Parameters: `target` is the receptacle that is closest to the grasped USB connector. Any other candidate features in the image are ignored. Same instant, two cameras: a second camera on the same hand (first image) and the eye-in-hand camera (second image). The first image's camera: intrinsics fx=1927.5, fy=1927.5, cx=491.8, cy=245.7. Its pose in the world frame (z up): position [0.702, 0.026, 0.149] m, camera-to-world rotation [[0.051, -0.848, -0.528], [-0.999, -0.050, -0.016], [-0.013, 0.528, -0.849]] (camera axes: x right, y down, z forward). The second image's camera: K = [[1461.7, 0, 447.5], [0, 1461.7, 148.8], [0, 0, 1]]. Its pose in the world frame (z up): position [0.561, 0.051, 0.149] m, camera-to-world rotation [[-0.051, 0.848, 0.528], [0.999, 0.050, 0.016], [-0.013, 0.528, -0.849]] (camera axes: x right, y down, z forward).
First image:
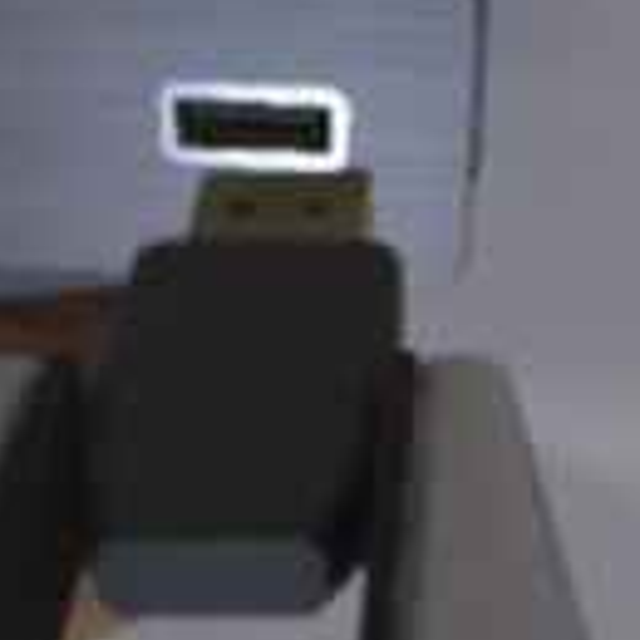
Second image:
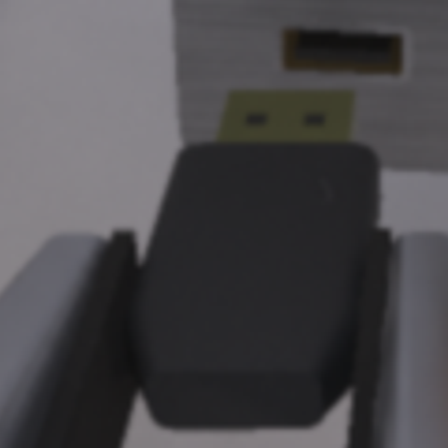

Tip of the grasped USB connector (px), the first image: (288, 194)
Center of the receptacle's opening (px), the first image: (253, 126)
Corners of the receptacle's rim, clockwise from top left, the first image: (172, 94), (334, 102), (333, 157), (174, 149)
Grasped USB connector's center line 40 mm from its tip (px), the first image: (213, 567)
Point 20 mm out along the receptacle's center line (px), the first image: (219, 266)
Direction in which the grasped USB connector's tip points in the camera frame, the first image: [0.01, -0.53, 0.85]
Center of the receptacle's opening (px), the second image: (342, 51)
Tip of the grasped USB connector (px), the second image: (293, 108)
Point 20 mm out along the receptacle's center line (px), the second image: (325, 157)
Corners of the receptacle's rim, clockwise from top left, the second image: (281, 27), (404, 33), (402, 75), (281, 69)
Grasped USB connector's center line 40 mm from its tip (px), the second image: (236, 391)
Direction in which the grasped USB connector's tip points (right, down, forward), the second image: [0.01, -0.53, 0.85]
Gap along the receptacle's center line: 10.9 mm
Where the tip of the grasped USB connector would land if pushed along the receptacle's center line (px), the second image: (304, 54)
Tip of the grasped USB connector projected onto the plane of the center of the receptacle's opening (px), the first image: (303, 122)

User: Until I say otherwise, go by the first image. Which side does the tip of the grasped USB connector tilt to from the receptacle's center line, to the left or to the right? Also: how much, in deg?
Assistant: 0°

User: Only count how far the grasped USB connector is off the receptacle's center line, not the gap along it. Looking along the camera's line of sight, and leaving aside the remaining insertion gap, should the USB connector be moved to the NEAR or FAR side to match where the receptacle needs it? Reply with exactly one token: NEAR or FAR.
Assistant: FAR

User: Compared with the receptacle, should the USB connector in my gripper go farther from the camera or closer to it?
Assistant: It should go farther from the camera.

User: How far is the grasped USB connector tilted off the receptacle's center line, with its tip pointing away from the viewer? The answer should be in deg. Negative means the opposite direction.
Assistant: 0

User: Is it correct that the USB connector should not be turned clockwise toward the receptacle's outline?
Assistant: No

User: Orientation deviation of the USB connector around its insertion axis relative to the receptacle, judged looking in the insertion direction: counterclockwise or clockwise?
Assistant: counterclockwise

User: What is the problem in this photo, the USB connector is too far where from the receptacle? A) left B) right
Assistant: B

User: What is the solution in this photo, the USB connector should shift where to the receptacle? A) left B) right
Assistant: A

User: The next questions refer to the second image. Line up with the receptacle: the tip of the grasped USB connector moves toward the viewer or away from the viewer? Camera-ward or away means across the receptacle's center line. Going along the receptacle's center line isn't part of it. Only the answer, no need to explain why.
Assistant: Toward

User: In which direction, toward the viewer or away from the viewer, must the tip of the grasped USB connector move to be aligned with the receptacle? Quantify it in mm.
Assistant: Toward, 1.1 mm
